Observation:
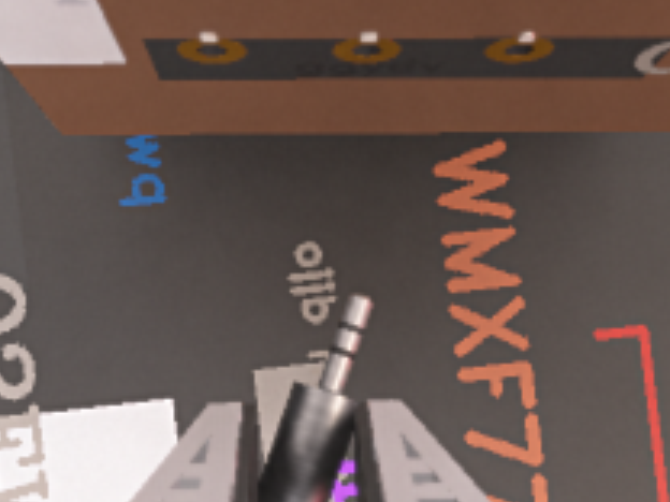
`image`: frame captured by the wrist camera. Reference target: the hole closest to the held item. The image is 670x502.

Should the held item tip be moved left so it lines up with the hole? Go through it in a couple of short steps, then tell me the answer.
Tip at (362, 296), hole at (366, 50)
Gap along the axis ≈ 32.0 mm
Pushed straight in, it lands at (357, 62)
Its miss has a component of 9.8 px left
Scale that way ≈ 7.45 px/mm
Offset = 9.8 / 7.45 = 1.3 mm
Final answer: no
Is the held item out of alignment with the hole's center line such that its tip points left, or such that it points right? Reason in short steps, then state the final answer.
Tip at (362, 296)
20 mm back along its center line: (314, 434)
If it were straight, that would be at (365, 442)
The difference has a component of 51.1 px left
At about 7.34 px/mm, that's 51.1 / 7.34 = 7.0 mm
Its back end leans asin(7.0 / 20) = 20° that way, so its tip points right
Final answer: right
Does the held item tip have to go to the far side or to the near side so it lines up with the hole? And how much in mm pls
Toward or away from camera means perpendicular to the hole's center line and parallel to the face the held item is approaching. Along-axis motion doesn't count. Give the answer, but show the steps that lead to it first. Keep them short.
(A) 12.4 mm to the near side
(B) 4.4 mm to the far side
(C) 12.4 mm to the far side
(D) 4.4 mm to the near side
Tip at (362, 296), hole at (366, 50)
Gap along the axis ≈ 32.0 mm
Pushed straight in, it lands at (357, 62)
Its miss has a component of 11.9 px to the far side
Scale that way ≈ 2.72 px/mm
Offset = 11.9 / 2.72 = 4.4 mm
Final answer: D
